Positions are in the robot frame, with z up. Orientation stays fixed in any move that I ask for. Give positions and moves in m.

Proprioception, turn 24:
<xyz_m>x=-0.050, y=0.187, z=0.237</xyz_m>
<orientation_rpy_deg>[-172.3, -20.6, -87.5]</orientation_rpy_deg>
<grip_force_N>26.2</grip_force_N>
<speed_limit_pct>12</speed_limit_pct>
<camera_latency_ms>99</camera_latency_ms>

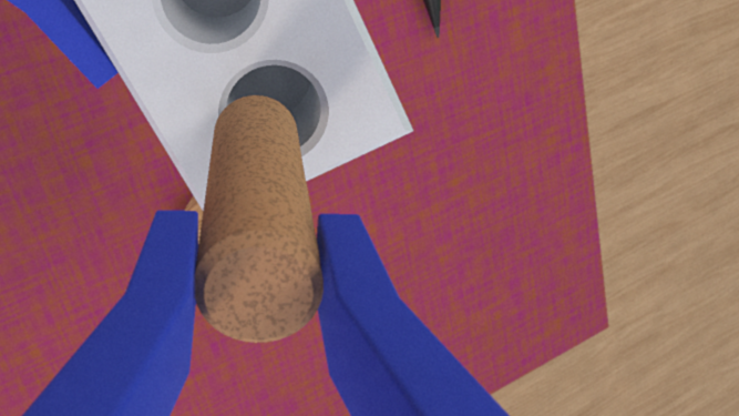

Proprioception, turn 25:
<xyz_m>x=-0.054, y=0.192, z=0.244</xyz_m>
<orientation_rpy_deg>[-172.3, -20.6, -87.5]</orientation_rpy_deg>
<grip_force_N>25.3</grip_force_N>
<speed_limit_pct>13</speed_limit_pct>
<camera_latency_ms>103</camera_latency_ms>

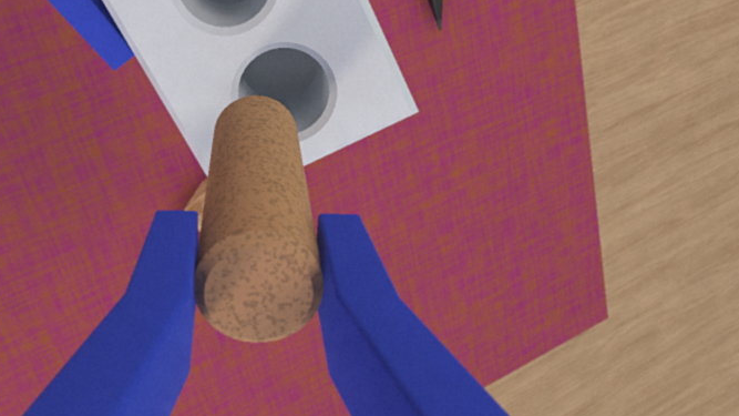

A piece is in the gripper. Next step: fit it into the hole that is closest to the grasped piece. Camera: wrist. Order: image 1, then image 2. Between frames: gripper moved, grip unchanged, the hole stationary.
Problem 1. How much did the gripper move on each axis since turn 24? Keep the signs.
x=-0.004, y=0.005, z=0.007
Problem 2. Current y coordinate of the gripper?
0.192 m
